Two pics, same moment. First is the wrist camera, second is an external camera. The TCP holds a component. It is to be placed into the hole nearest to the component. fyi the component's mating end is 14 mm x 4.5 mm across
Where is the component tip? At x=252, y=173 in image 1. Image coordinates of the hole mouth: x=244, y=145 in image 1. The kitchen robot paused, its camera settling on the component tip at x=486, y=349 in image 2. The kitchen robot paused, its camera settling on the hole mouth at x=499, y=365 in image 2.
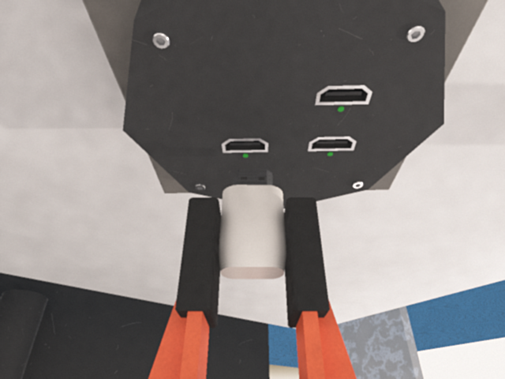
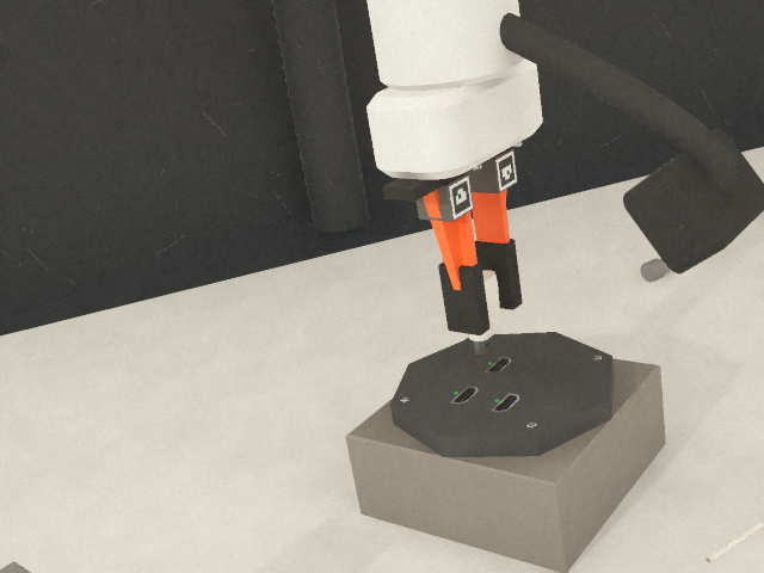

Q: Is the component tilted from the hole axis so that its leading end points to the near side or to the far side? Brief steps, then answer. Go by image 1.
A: If it were straight, the component would be seen about 53° from end-on
It's seen about 50° from end-on
Its rear end leans 53 - 50 = 3° to the near side, so its leading end points to the far side
Final answer: far side
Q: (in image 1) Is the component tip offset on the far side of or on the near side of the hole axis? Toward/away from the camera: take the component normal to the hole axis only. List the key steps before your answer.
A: Image 1: leading end at x=252, y=173, hole at x=244, y=145
Image 2: leading end at x=486, y=349, hole at x=499, y=365
Let g be the gap along the axis, d the offset away from image 1's camera, and s the offset to the right in image 1
s ≈ 2.9 mm
In image 1 it looks 9.8 mm out along the axis: 0.74 g + 0.67 d - 0.01 s = 9.8
In image 2 it looks -5.1 mm across the axis (right is positive): -0.81 d - 0.59 s = -5.1
Solving: g = 9.5 mm, d = 4.2 mm
Final answer: far side
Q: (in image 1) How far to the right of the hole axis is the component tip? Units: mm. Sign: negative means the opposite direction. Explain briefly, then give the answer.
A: Leading end at x=252, y=173, hole at x=244, y=145
Gap along the axis ≈ 9.4 mm
Pushed straight in, it lands at x=252, y=153
Its miss has a component of 7.8 px right
Scale that way ≈ 2.7 px/mm
Offset = 7.8 / 2.7 = 2.9 mm
Final answer: 2.9
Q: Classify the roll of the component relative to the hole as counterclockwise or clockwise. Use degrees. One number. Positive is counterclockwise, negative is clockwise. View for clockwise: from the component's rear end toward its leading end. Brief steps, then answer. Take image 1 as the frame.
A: Across its leading end, its midline runs from x=233, y=173 to x=272, y=173
Matched to the hole, that would run from x=233, y=173 to x=272, y=172
So it's rolled about 2° clockwise
Final answer: -2
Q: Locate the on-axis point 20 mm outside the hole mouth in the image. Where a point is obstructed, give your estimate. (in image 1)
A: x=244, y=190
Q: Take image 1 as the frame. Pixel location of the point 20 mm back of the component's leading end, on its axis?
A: x=252, y=220
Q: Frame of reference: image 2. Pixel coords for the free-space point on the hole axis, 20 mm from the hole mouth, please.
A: x=494, y=328
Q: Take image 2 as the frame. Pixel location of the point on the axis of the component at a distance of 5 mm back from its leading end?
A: x=486, y=340
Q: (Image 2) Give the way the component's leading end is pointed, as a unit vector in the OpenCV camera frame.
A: [0.12, 0.91, 0.39]
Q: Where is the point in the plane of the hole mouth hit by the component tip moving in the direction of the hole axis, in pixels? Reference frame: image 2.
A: x=489, y=366
